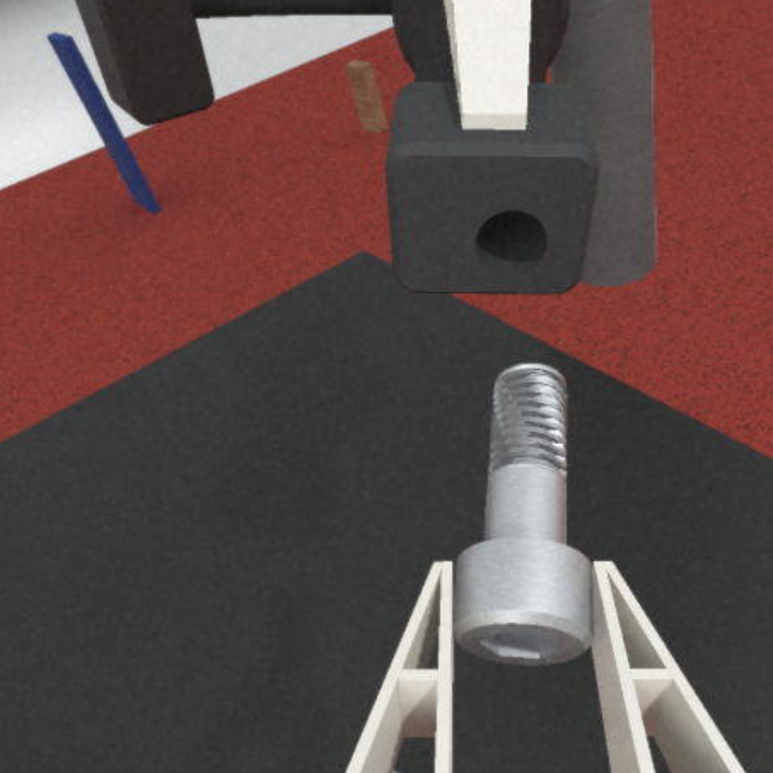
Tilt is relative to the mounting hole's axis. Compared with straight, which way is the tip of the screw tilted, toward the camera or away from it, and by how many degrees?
Toward the camera, 8°
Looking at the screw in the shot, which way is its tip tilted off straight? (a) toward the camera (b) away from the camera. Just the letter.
a
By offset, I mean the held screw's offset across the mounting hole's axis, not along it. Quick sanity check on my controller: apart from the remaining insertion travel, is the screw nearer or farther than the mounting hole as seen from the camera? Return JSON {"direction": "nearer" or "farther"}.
{"direction": "farther"}
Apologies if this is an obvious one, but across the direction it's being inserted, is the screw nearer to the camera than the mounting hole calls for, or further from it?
further
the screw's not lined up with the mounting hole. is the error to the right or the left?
to the right
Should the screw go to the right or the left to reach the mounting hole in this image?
The left
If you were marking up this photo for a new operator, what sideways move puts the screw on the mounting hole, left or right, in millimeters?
Left, 1.6 mm
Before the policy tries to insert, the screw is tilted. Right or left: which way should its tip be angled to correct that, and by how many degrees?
Left, 6 degrees
